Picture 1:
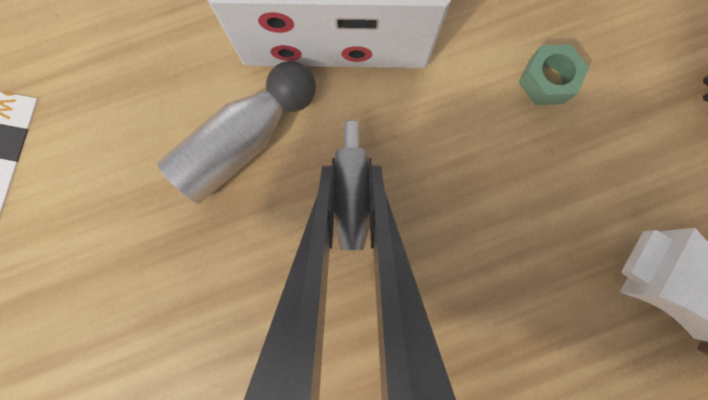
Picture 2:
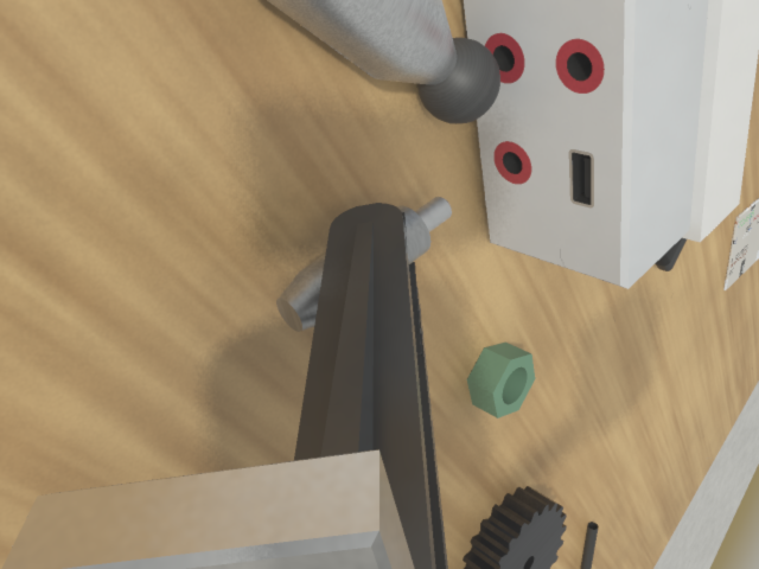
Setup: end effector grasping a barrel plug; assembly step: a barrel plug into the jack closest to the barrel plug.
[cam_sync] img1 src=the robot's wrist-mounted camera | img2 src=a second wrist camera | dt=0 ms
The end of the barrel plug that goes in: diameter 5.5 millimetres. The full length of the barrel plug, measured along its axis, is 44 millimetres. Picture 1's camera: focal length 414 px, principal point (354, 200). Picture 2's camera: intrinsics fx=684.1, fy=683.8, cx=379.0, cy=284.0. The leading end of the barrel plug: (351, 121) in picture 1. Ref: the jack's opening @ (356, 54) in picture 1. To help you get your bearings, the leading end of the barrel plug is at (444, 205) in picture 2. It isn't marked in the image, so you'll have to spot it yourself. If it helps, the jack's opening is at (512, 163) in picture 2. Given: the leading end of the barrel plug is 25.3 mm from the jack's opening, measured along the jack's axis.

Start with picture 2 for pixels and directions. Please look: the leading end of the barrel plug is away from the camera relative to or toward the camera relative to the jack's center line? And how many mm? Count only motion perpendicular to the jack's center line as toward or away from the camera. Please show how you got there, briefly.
Picture 2: tip at (444, 205), jack at (512, 163)
Picture 1: tip at (351, 121), jack at (356, 54)
Let g be the gap along the axis, d the offset away from picture 2's camera, and s the offset downward in picture 2
s ≈ -0.6 mm
In picture 2 it looks 17.1 mm out along the axis: 0.72 g + 0.7 d = 17.1
In picture 1 it looks -1.4 mm across the axis (right is positive): 0.61 d + 0.79 s = -1.4
Solving: g = 25.2 mm, d = -1.5 mm
Answer: 1.5 mm toward

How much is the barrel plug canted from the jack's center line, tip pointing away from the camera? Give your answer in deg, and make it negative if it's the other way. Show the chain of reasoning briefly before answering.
If it were straight, the barrel plug would be seen about 52° from end-on
It's seen about 53° from end-on
Its rear end leans 53 - 52 = 1° away from the camera, so its tip points toward the camera
Answer: -1

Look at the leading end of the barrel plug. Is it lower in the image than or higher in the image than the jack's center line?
higher

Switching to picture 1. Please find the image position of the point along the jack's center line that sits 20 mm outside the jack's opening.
(356, 107)

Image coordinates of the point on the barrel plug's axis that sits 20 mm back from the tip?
(351, 177)

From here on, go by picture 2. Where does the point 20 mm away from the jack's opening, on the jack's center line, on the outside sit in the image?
(458, 200)

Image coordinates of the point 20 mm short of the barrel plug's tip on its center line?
(380, 250)

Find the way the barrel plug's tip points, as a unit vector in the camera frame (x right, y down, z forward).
[0.70, -0.52, 0.49]

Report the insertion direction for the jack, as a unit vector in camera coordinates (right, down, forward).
[0.71, -0.50, 0.50]

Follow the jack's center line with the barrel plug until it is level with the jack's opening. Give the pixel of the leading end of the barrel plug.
(514, 158)

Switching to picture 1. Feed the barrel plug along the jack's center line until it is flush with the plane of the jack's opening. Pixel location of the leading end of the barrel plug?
(353, 53)
